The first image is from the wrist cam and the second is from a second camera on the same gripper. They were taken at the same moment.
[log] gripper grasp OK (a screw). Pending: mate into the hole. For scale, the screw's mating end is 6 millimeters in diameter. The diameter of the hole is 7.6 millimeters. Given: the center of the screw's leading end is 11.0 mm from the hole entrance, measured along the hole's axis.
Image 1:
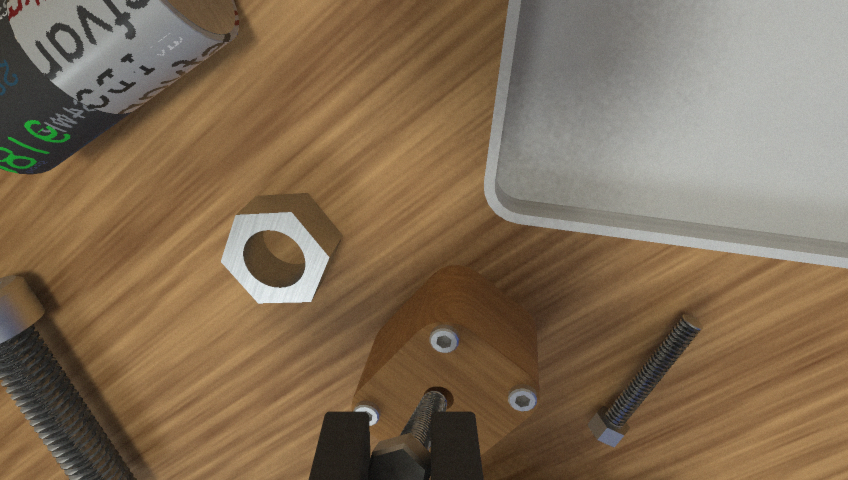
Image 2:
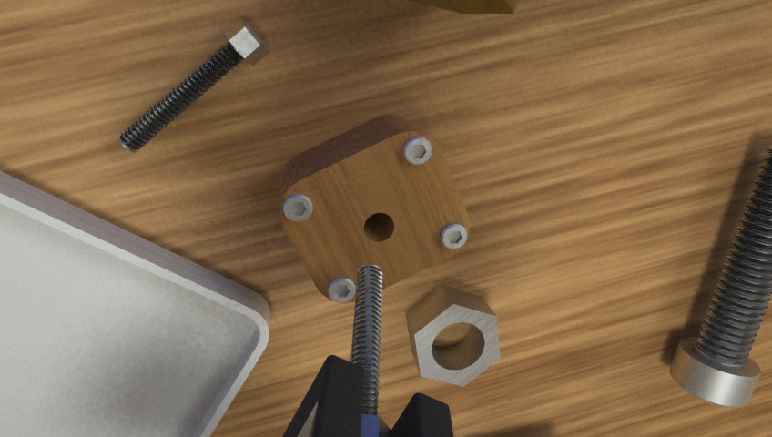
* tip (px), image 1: [434, 403]
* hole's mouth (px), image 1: [438, 398]
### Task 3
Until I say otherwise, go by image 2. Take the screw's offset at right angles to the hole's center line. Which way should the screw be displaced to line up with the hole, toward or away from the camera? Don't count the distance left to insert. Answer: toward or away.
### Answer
toward
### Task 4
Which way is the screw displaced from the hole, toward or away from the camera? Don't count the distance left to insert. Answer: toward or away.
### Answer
away
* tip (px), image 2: [370, 271]
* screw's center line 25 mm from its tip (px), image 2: [364, 364]
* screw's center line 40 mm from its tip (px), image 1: [400, 469]
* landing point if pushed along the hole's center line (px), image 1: [439, 373]
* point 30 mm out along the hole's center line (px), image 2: [402, 278]
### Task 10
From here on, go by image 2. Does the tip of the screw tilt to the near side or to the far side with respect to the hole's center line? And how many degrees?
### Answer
near side, 18.6°
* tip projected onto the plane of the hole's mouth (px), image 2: [364, 253]
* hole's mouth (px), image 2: [379, 227]
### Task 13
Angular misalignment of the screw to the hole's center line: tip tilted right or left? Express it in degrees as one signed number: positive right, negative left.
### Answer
17.2
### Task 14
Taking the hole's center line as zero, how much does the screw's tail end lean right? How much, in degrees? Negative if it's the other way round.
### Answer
-17.2
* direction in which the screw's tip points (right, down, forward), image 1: [0.15, 0.00, 0.99]
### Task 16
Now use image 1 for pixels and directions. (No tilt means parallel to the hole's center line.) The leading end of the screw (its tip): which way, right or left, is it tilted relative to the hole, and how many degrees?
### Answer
Right, 4.6°
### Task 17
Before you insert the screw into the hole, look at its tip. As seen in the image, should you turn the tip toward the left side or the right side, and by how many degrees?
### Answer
The left side, 4.6 degrees
